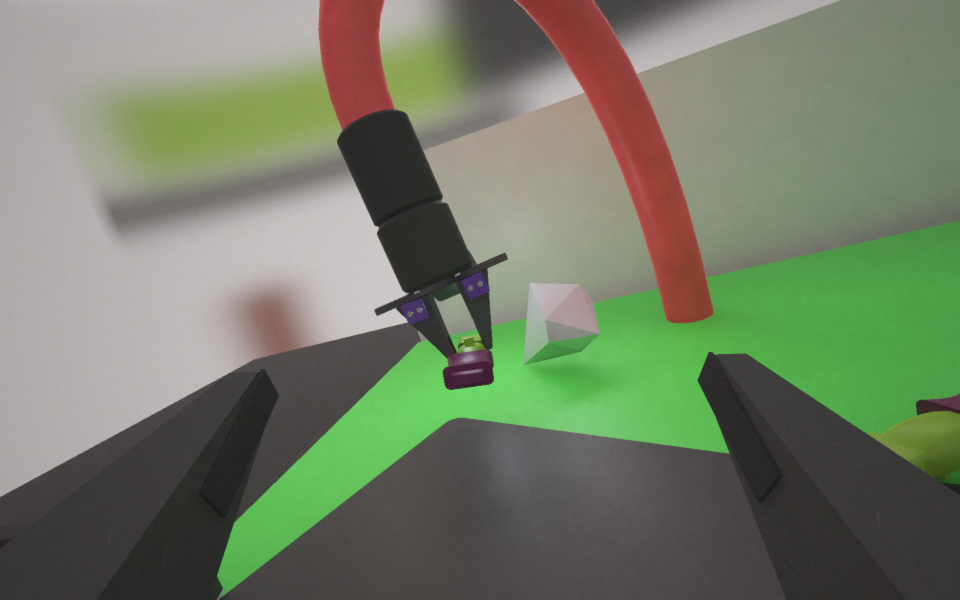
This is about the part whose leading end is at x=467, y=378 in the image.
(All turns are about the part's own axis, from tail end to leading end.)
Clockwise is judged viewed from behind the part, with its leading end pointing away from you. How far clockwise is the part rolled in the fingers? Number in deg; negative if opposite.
-14.7
